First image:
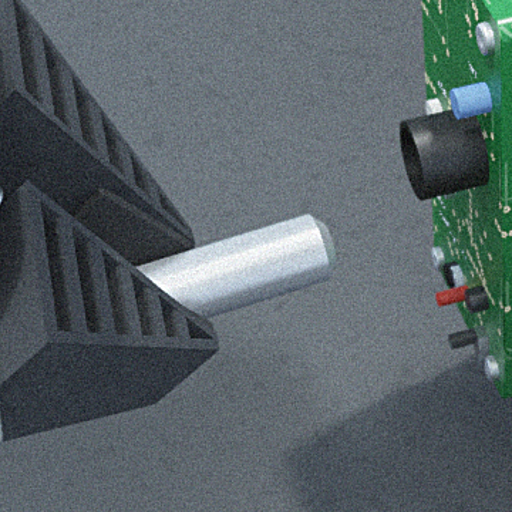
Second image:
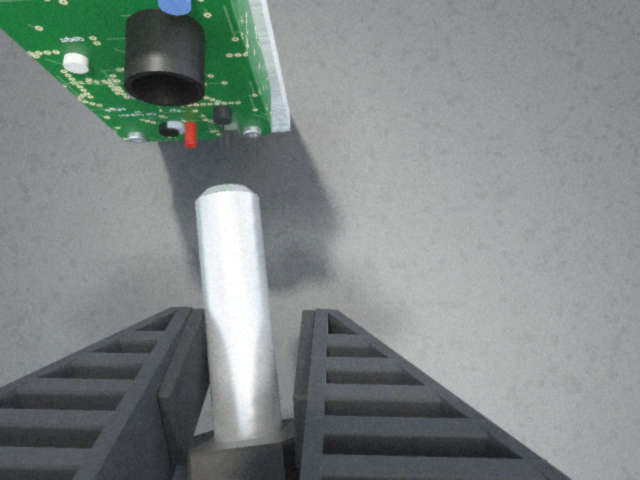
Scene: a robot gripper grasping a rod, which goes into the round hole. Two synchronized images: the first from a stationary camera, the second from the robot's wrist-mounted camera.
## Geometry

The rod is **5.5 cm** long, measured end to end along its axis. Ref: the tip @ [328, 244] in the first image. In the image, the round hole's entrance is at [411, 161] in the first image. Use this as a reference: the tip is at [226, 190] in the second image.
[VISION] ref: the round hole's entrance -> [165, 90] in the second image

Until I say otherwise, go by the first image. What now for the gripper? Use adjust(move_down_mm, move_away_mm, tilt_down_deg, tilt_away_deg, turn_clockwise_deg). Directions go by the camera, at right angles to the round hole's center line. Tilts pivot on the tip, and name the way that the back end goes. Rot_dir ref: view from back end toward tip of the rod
adjust(-10.6, 4.4, -3, 3, 0)
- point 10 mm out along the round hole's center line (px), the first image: [357, 174]
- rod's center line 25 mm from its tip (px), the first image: [189, 287]
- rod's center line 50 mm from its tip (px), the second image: [252, 466]
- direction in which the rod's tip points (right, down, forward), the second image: [-0.12, -0.98, 0.18]
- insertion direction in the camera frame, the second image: [-0.04, -0.98, 0.18]
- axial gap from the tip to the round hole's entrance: 18.8 mm
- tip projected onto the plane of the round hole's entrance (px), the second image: [225, 98]
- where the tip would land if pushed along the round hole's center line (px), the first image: [431, 218]
